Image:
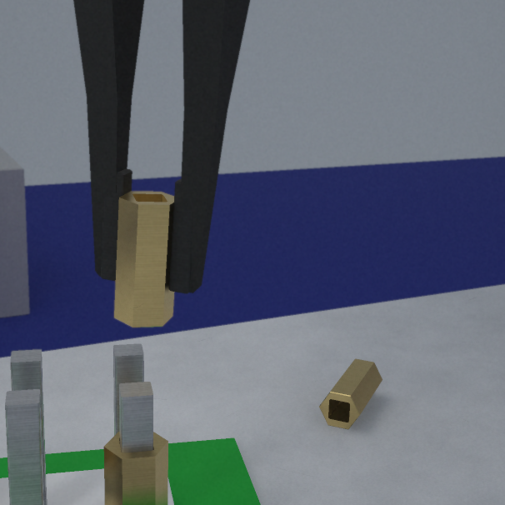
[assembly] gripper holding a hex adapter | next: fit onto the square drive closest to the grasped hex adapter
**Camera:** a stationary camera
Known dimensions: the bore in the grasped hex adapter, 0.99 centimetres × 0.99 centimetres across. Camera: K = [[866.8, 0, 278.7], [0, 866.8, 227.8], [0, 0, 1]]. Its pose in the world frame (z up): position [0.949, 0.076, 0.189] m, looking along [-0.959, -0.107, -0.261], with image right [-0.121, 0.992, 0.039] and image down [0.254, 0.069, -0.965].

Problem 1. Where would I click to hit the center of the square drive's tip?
(128, 349)
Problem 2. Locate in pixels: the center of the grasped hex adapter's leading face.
(143, 317)
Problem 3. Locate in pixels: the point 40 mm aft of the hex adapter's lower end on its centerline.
(149, 200)
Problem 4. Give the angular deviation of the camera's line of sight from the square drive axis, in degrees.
66.9 degrees
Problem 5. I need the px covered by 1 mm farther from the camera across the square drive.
1.2
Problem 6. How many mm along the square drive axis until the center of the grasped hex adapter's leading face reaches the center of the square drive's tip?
11.0 mm
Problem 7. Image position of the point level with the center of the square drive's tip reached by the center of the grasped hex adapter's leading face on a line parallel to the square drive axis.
(143, 348)
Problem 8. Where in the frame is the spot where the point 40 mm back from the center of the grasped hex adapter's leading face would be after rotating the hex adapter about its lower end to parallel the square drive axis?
(143, 200)
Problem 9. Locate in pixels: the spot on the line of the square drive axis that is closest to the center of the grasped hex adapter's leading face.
(128, 318)
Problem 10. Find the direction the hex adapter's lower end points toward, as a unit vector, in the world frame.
[0.00, -0.05, -1.00]
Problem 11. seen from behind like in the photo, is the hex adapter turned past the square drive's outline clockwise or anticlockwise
anticlockwise
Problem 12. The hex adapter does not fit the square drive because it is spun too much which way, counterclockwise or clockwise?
counterclockwise
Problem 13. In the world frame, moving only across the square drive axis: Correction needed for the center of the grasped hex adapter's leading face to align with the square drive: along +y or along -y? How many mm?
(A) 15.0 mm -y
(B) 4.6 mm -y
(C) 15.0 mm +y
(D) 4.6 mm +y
B
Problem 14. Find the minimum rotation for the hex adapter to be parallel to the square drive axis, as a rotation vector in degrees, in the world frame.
[3, 0, 0]
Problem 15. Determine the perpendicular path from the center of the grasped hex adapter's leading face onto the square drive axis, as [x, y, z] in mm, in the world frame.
[2.3, -4.6, 0.0]
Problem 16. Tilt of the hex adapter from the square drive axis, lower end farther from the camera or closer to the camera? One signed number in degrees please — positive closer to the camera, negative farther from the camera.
-1.1
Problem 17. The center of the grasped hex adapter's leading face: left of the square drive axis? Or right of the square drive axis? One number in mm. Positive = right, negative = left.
5.1
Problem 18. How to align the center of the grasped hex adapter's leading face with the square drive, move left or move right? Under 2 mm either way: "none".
Left
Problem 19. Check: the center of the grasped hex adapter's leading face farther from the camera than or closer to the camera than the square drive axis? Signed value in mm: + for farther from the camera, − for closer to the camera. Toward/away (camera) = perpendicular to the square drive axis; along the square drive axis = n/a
1.0
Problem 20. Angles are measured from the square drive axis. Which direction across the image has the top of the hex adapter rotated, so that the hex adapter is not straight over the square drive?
Right
